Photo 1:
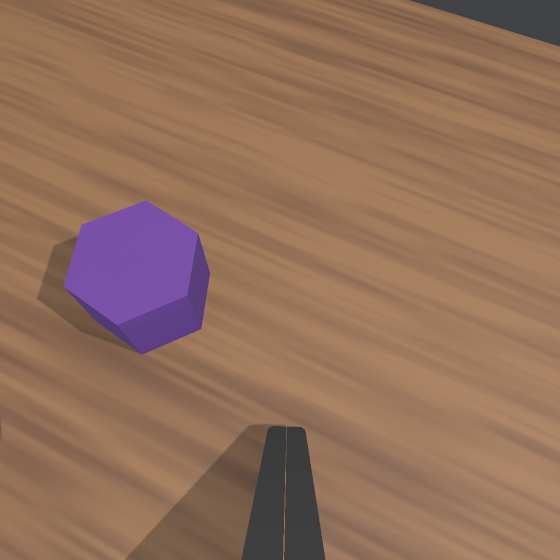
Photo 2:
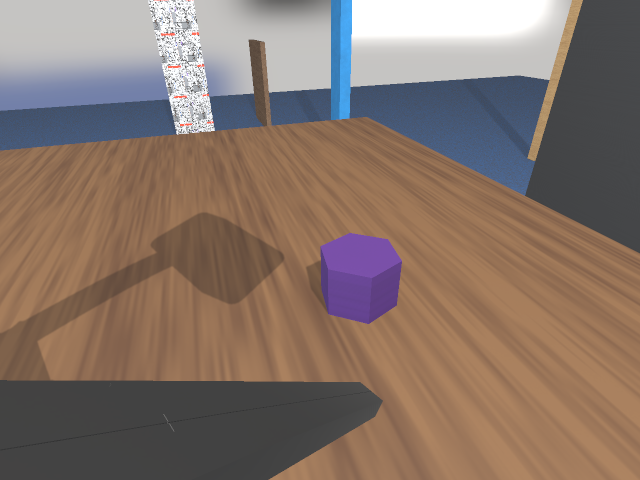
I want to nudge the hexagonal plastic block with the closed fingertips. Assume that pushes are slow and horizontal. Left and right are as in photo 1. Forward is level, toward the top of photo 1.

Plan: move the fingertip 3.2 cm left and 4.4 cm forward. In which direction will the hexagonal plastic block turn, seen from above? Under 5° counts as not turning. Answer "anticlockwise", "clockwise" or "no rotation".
anticlockwise

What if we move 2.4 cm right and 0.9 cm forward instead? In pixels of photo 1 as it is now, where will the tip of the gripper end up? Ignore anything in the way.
(372, 398)

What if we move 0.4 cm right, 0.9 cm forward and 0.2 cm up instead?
(300, 398)
